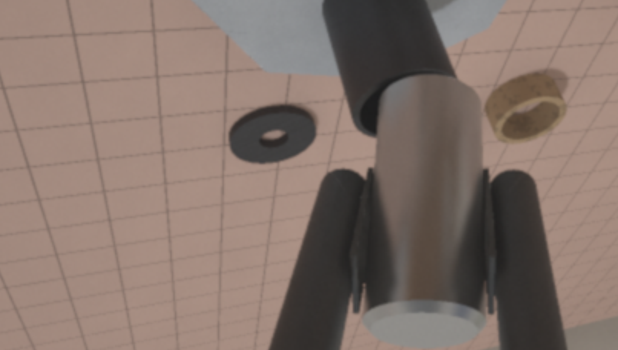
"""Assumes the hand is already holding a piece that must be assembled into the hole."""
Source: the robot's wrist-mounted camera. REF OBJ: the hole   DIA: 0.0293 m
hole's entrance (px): [408, 106]
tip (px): [430, 100]
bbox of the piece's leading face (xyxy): [387, 73, 474, 124]
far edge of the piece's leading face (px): [438, 124]
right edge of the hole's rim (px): [454, 90]
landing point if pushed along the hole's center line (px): [425, 85]

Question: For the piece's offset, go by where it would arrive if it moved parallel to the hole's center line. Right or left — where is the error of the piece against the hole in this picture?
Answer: Right

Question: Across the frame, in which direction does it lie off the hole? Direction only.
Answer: right

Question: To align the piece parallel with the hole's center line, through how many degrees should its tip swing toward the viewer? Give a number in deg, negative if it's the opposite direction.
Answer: +3

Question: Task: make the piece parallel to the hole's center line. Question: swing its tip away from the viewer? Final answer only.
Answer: no

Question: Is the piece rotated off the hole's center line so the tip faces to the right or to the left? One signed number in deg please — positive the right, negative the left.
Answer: +18

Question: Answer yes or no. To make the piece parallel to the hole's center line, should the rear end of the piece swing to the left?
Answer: no

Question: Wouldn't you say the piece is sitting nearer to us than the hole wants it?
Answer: Yes

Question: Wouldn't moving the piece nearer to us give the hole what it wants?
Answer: No
